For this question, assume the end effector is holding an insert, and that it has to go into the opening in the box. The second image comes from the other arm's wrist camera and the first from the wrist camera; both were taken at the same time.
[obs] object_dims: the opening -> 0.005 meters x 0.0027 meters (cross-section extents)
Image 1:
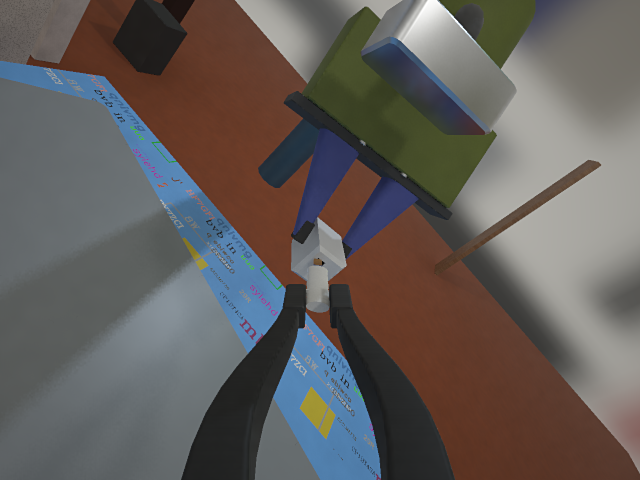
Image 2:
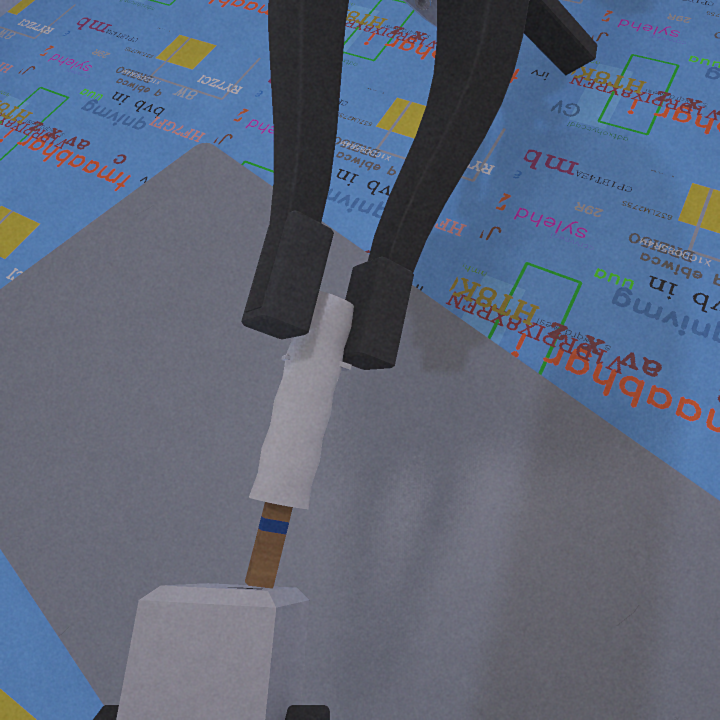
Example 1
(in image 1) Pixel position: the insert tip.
(317, 260)

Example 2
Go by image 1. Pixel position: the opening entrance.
(319, 262)

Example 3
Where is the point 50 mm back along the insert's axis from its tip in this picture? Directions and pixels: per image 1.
(317, 305)

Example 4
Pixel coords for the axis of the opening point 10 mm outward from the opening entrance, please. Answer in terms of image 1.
(320, 273)

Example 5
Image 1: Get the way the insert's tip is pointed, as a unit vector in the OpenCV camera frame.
[0.00, -0.31, 0.95]

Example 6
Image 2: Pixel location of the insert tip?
(258, 585)

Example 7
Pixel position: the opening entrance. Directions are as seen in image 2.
(246, 588)

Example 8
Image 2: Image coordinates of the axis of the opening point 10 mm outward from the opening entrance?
(254, 525)

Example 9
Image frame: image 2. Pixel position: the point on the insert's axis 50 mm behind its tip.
(328, 304)

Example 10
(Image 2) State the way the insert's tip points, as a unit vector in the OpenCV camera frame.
[-0.21, 0.95, -0.23]

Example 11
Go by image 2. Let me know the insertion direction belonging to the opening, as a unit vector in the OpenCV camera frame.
[-0.04, 0.93, -0.37]

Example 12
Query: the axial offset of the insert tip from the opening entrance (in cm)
0.1 cm

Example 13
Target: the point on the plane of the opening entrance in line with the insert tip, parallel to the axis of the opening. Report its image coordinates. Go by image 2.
(258, 588)

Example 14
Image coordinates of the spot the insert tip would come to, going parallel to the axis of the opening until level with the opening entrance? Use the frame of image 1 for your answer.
(317, 260)

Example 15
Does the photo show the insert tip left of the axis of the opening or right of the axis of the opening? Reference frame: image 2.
Right

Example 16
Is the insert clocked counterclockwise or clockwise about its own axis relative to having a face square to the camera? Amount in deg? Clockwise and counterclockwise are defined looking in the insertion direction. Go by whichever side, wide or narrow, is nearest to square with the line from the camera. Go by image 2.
Counterclockwise, 20 deg

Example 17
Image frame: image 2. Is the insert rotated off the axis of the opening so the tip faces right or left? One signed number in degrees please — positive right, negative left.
-8

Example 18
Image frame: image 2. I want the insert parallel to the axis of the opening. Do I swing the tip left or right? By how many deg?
Right, 8 deg

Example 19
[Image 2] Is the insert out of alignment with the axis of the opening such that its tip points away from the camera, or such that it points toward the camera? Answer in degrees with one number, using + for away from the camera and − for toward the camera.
10

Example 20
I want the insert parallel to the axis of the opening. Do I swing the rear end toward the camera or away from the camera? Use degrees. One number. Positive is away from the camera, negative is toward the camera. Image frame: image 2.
10

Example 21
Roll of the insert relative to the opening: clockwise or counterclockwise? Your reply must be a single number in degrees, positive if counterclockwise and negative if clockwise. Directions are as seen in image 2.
35

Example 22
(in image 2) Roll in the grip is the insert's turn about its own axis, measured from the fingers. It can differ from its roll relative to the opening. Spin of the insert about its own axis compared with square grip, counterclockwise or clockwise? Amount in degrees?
Clockwise, 8 deg

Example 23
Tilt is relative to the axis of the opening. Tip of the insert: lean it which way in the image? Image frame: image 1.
Left

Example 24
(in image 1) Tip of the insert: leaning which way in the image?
Right
